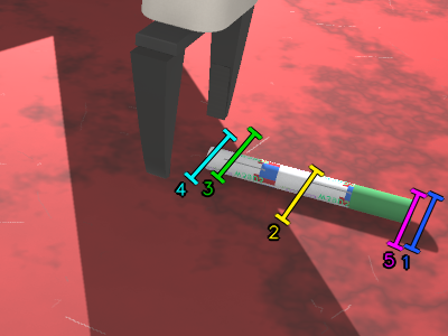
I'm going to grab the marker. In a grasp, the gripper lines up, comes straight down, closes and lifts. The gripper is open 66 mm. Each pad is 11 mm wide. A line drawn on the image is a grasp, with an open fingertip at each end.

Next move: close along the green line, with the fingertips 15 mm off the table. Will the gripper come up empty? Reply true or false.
true
